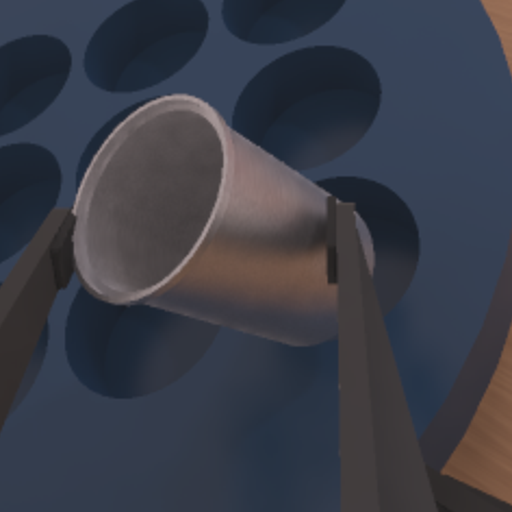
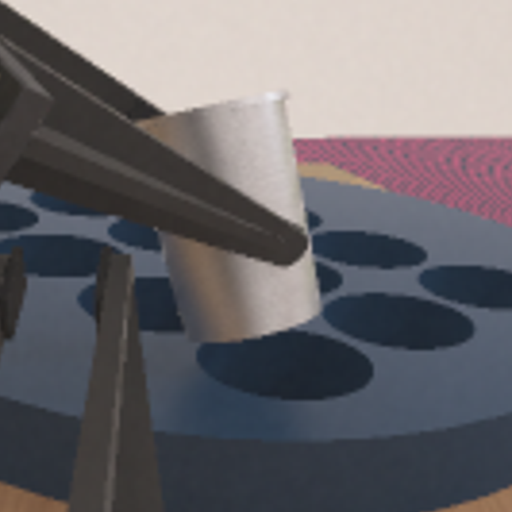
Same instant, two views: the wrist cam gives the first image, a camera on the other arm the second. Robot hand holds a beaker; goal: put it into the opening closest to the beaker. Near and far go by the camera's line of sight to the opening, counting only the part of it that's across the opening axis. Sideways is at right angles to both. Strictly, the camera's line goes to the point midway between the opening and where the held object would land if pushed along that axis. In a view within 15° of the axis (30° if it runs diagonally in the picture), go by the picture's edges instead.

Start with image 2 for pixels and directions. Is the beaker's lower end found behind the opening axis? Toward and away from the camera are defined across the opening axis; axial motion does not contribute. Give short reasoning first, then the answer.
Image 2: tip at (253, 322), opening at (285, 361)
Image 1: tip at (312, 271), opening at (330, 253)
Let g be the gap along the axis, d the offset away from image 2's camera, and s the offset to the right in image 2
s ≈ -9.3 mm
In image 2 it looks 9.0 mm out along the axis: 0.92 g + 0.4 d + 0.01 s = 9.0
In image 1 it looks -1.2 mm out along the axis: 0.55 g + 0.77 d + 0.31 s = -1.2
Solving: g = 13.0 mm, d = -7.1 mm
Answer: no
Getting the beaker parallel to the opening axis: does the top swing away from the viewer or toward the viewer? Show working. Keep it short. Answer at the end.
If it were straight, the beaker would be seen about 69° from end-on
It's seen about 79° from end-on
Its top leans 79 - 69 = 10° away from the viewer, so its tip points toward the viewer
Answer: toward
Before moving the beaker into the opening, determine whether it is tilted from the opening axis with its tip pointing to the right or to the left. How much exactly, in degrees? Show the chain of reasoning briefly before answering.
Tip at (253, 322)
50 mm back along its center line: (211, 131)
If it were straight, that would be at (272, 130)
The difference has a component of 62.0 px to the left
At about 4.03 px/mm, that's 62.0 / 4.03 = 15.4 mm
Its top leans asin(15.4 / 50) = 18° that way, so its tip points to the right
Answer: right, 18 degrees
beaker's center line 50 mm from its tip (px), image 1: (166, 203)
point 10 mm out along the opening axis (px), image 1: (319, 234)
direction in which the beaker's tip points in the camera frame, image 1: [0.57, 0.43, 0.70]
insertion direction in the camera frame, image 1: [0.28, 0.63, 0.72]
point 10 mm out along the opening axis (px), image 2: (289, 326)
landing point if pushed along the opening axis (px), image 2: (249, 368)
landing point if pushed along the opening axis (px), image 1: (327, 295)
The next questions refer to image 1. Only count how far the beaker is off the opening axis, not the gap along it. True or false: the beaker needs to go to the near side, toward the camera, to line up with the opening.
False
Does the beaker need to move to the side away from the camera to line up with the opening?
Yes
